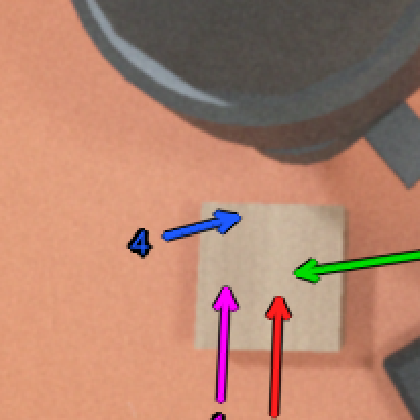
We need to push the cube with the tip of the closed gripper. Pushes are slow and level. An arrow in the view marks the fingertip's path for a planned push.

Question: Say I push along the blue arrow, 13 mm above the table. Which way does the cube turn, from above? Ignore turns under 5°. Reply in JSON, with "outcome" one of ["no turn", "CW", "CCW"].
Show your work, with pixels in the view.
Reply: The push goes from (166, 236) to (235, 218).
In the view, it goes mostly right.
The center of mass is at (276, 275).
The push's line passes above the center of mass.
Pushing right, above the center of mass, turns it clockwise.
Answer: {"outcome": "CW"}
